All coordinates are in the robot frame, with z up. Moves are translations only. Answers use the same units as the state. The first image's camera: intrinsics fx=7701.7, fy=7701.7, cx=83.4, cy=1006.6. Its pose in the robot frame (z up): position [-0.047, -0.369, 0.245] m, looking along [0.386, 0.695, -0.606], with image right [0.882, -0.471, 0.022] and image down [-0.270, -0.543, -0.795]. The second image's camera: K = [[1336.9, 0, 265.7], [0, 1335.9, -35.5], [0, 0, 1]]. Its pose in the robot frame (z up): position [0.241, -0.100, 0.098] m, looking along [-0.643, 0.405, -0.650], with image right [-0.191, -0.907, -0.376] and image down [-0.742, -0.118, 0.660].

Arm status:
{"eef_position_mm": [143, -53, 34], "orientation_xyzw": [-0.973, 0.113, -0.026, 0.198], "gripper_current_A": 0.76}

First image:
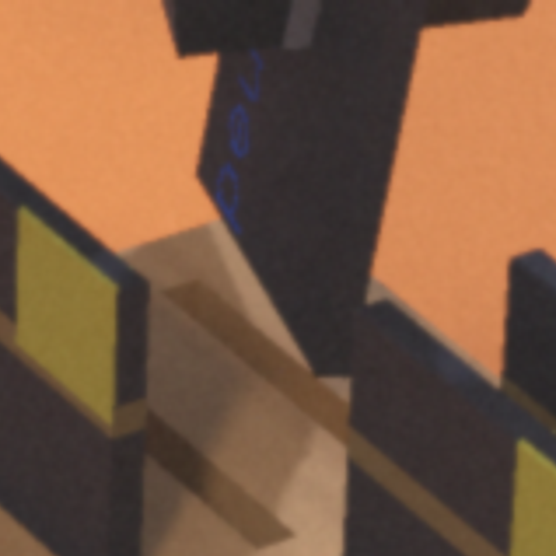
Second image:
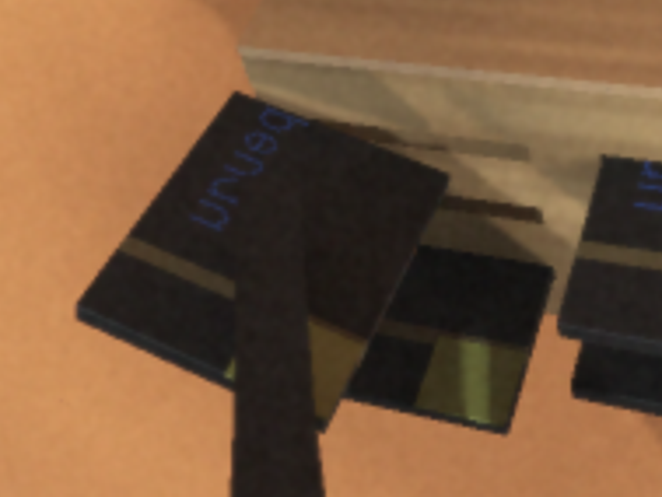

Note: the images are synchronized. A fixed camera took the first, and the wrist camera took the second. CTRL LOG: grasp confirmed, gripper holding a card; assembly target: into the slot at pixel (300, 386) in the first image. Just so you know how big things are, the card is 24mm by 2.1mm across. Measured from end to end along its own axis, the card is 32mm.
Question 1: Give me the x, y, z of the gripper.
[143, -53, 34]
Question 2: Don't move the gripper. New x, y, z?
[143, -53, 34]
